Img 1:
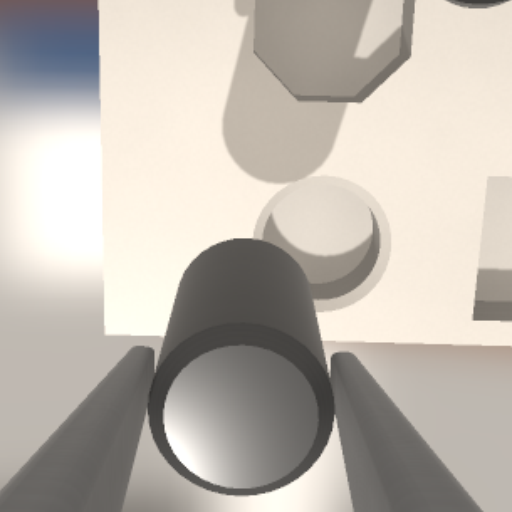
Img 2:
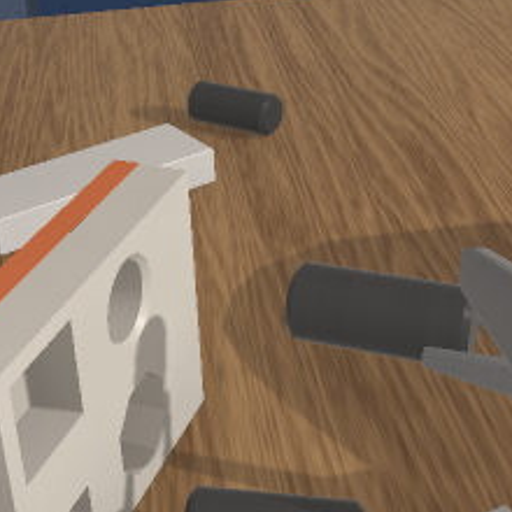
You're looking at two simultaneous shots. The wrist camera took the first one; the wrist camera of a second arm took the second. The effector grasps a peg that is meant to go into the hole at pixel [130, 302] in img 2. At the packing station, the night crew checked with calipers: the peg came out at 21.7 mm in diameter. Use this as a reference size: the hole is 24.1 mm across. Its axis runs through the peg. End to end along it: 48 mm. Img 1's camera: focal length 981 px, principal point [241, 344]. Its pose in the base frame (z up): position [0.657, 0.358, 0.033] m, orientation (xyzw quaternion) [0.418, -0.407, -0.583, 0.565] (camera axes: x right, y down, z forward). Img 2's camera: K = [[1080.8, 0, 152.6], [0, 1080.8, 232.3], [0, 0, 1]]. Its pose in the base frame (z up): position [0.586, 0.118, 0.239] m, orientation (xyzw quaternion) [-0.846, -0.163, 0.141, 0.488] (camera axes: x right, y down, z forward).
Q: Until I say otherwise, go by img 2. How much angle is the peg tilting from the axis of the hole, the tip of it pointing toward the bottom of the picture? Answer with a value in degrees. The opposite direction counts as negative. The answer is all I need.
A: 0

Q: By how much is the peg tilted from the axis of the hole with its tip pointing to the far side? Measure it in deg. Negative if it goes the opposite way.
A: 0

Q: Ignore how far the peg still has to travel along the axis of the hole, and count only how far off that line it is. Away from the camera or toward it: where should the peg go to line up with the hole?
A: Toward it
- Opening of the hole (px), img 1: [321, 245]
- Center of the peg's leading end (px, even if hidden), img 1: [244, 301]
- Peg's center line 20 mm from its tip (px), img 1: [243, 341]
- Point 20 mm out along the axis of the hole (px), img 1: [329, 269]
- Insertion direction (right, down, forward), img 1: [0.01, -0.32, 0.95]
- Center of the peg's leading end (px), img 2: [295, 299]
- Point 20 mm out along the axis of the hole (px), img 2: [196, 314]
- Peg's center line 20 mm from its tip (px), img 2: [366, 311]
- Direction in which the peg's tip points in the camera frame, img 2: [-0.91, -0.14, 0.40]
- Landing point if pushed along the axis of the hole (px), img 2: [153, 275]
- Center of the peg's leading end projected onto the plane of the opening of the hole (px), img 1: [246, 242]

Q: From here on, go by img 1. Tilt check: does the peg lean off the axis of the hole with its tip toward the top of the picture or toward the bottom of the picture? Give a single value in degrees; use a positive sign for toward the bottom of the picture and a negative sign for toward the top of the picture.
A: 0
